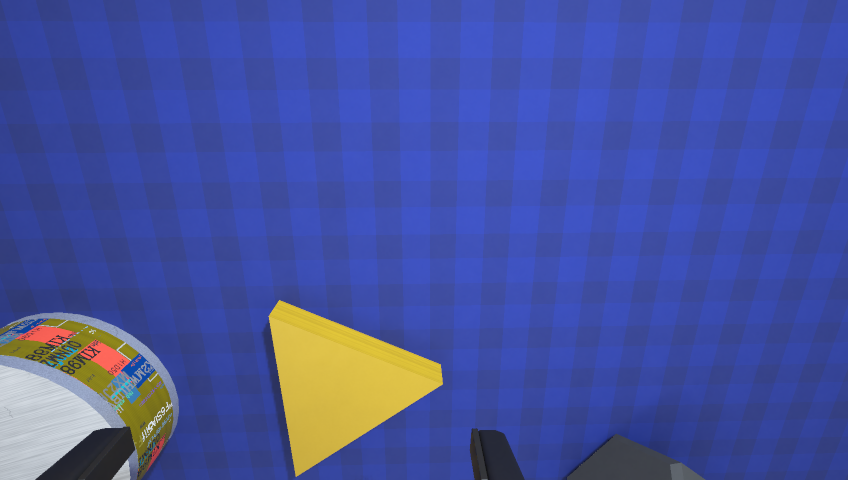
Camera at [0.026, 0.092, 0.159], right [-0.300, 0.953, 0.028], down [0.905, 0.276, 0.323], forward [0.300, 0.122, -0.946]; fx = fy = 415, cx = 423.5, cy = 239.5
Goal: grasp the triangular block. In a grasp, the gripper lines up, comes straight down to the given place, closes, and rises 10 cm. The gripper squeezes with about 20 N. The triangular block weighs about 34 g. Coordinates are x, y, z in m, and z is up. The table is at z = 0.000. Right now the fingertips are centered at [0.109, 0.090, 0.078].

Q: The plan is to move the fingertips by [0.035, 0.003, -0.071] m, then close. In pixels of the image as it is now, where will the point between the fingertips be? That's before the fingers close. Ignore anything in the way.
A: [335, 374]

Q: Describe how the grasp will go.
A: A finger hits the triangular block on the way in.
